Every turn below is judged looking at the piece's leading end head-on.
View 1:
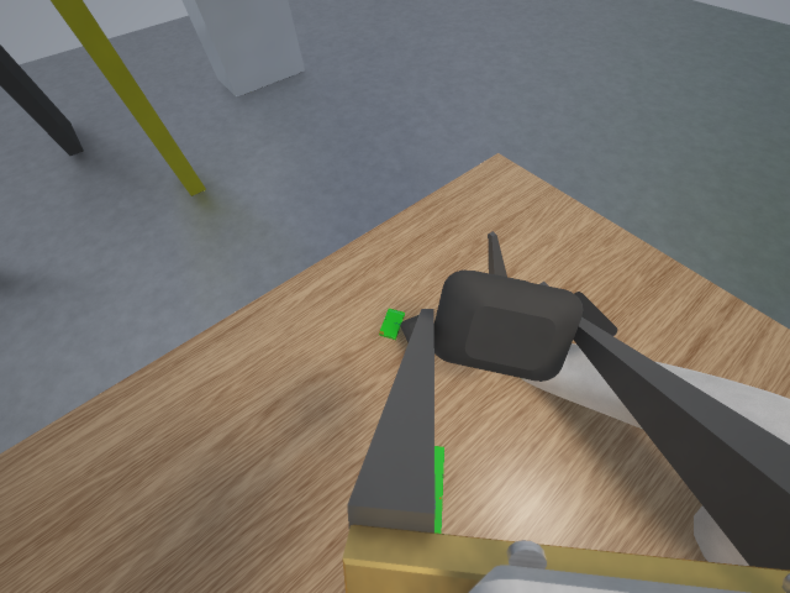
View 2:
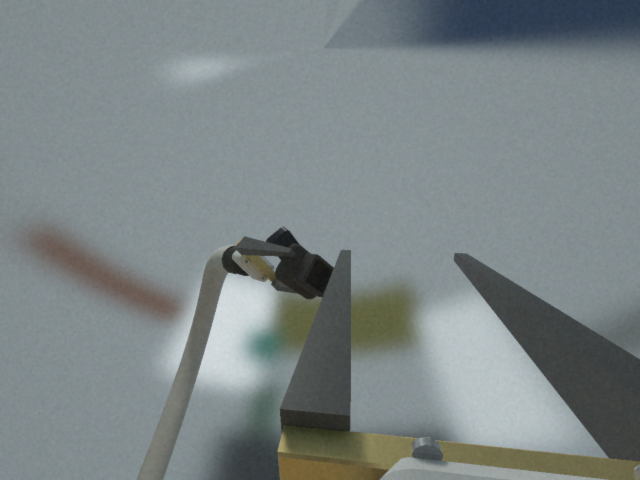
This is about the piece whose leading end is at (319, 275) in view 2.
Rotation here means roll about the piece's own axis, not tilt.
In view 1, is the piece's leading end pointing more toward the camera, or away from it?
Away

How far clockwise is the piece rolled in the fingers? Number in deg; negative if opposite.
-11

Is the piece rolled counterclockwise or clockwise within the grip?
Counterclockwise
